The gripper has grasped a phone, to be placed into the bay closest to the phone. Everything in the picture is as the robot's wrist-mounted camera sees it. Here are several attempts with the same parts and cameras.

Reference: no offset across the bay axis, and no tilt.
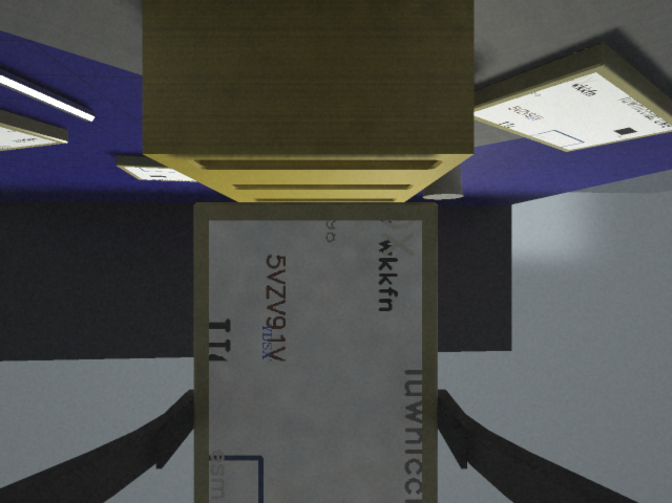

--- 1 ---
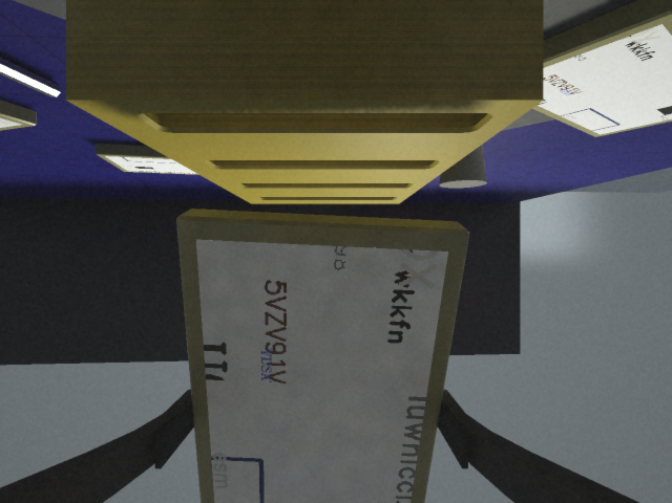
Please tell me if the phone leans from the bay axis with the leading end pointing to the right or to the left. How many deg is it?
2 degrees right
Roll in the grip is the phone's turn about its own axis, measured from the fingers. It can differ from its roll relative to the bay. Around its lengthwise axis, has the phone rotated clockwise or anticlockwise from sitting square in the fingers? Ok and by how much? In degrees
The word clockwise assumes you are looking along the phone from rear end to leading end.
0 degrees
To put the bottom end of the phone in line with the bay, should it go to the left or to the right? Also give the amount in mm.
2 mm left
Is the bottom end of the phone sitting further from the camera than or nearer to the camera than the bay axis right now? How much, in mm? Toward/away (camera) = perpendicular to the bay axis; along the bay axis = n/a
11 mm further
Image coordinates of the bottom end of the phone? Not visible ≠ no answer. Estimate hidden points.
x=324, y=218
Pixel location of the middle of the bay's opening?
x=316, y=123

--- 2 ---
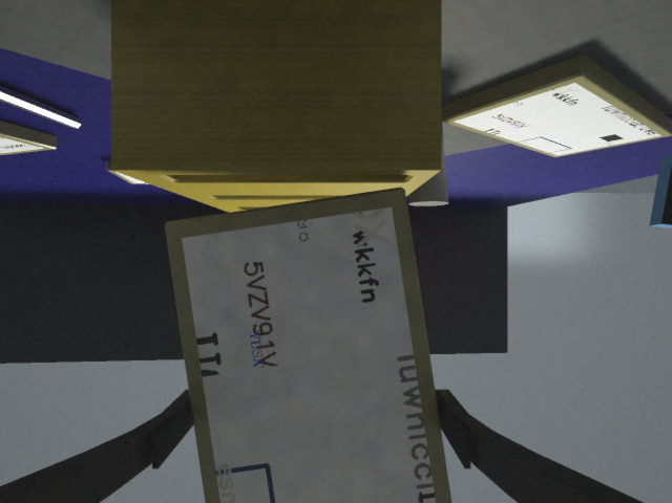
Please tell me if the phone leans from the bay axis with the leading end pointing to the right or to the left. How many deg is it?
8 degrees left
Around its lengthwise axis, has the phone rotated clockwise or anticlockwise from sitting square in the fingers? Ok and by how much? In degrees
0 degrees
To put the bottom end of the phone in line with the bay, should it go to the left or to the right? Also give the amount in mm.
1 mm right
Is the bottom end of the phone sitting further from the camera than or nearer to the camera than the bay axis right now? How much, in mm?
0 mm
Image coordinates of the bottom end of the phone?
x=286, y=205
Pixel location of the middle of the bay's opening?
x=288, y=179
